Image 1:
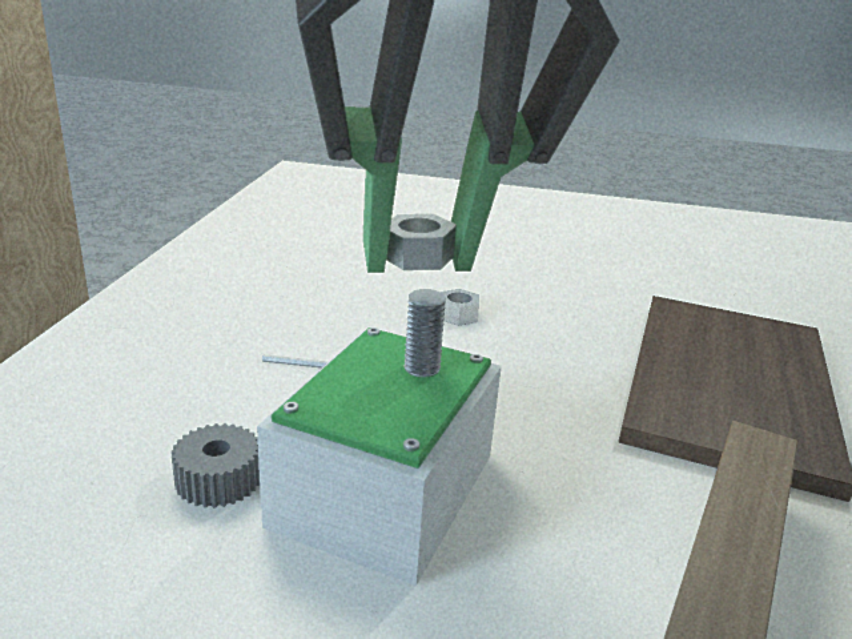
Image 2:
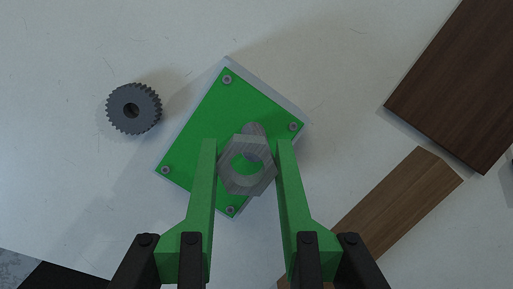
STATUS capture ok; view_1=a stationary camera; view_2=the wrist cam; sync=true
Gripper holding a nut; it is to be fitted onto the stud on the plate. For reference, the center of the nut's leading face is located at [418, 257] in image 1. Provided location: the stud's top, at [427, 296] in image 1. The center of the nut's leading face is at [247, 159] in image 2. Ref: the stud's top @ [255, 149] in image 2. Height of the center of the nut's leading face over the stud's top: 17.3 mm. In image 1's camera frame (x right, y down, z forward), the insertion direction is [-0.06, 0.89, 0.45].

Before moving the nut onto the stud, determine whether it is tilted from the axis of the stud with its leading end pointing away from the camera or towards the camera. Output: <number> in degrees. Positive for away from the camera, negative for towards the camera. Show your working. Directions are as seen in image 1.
Leading end at [418, 257]
10 mm back along its center line: [419, 233]
If it were straight, that would be at [420, 233]
The difference has a component of 0.2 px towards the camera
At about 0.89 px/mm, that's 0.2 / 0.89 = 0.2 mm
Its back end leans asin(0.2 / 10) = 1° that way, so its leading end points away from the camera
Answer: 1
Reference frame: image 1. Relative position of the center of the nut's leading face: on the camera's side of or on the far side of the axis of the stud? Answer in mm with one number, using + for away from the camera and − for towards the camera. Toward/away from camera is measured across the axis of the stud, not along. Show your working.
Image 1: leading end at [418, 257], stud at [427, 296]
Image 2: leading end at [247, 159], stud at [255, 149]
Let g be the gap along the axis, d the offset away from image 1's camera, and s the offset to the right in image 1
s ≈ -4.5 mm
In image 1 it looks 15.2 mm out along the axis: 0.91 g + 0.43 d = 15.2
In image 2 it looks 4.6 mm out along the axis: 0.3 g - 0.89 d + 0.35 s = 4.6
Solving: g = 17.2 mm, d = -1.1 mm
Answer: -1.1
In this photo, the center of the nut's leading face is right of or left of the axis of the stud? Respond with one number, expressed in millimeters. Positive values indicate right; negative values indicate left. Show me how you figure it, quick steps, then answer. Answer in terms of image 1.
Leading end at [418, 257], stud at [427, 296]
Gap along the axis ≈ 17.3 mm
Pushed straight on, it lands at [416, 296]
Its miss has a component of 11.0 px left
Scale that way ≈ 2.44 px/mm
Offset = 11.0 / 2.44 = 4.5 mm
Answer: -4.5
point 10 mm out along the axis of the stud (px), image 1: [428, 273]
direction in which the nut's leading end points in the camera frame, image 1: [-0.03, 0.88, 0.47]
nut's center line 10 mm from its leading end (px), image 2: [246, 166]
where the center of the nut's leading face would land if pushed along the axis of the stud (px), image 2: [246, 149]
